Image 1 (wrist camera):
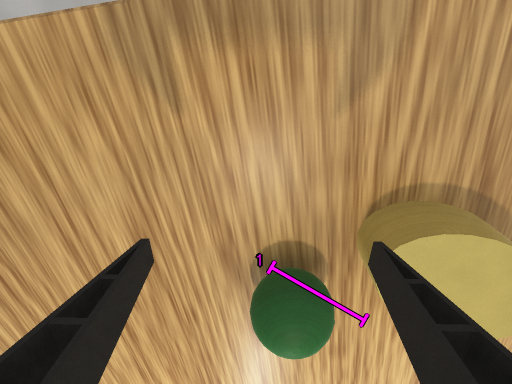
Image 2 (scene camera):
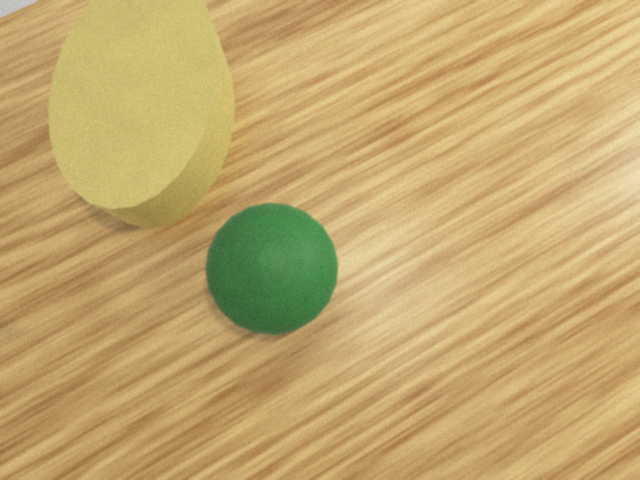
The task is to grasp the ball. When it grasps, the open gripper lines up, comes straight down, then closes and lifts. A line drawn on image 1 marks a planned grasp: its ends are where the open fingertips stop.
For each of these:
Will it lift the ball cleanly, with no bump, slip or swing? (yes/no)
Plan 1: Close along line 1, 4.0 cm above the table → no
